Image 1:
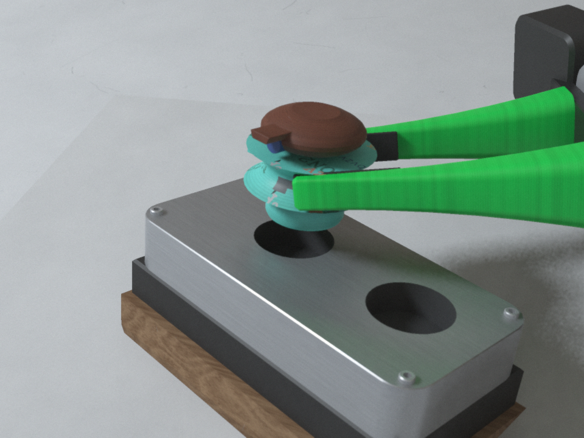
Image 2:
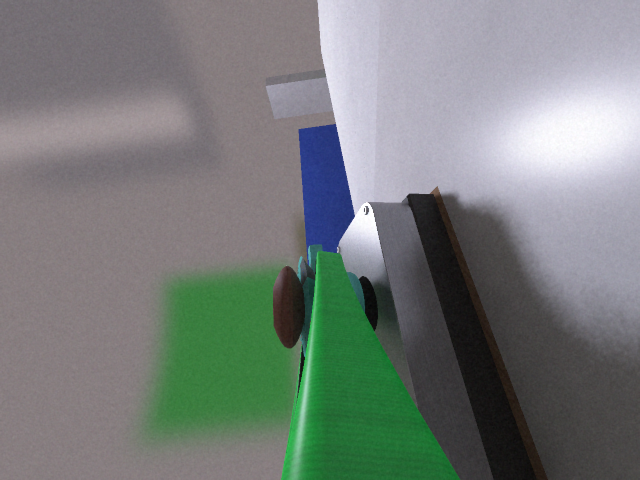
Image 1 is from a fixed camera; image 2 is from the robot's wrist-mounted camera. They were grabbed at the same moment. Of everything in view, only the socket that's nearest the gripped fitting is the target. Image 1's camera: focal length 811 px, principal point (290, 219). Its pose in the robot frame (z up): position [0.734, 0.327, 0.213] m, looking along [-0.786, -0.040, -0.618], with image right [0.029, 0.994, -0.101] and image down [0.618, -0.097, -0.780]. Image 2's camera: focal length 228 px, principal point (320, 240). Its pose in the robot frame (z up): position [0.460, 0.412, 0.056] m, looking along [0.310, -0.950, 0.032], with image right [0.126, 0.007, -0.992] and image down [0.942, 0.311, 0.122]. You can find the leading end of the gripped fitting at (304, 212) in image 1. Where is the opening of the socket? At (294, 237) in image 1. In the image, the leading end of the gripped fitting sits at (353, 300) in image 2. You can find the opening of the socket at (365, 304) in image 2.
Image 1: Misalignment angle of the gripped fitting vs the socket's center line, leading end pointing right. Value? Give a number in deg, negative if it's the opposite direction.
0
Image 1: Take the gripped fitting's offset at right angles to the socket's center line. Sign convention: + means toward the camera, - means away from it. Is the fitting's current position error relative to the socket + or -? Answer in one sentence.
The error is -.
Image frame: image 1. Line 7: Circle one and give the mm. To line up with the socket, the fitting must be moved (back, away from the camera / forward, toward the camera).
Forward, toward the camera, 4.7 mm
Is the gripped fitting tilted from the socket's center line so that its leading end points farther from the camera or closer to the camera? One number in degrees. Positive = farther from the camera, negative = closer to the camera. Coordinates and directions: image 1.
0
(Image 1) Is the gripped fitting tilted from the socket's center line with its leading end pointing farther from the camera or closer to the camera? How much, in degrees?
0°
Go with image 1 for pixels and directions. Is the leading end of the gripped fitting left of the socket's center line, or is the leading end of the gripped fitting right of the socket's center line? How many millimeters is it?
Right, 2.5 mm
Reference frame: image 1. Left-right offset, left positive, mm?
-2.5 mm
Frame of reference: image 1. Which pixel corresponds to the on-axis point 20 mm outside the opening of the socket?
(300, 183)
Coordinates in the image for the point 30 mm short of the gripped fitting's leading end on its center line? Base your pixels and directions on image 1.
(313, 129)
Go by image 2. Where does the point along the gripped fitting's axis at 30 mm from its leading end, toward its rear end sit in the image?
(288, 305)
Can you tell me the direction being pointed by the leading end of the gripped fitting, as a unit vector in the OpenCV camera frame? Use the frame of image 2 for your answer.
[0.98, -0.01, 0.21]
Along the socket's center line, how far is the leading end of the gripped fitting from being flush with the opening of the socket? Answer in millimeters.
7.2 mm
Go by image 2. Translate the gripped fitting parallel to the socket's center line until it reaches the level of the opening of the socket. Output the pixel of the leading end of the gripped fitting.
(368, 299)
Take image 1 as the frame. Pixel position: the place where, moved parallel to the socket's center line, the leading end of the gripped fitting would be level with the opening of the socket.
(302, 231)
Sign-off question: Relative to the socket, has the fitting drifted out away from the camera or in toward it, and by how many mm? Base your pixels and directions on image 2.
In toward the camera, 4.9 mm
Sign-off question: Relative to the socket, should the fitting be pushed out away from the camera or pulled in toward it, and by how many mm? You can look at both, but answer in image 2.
Out away from the camera, 4.9 mm
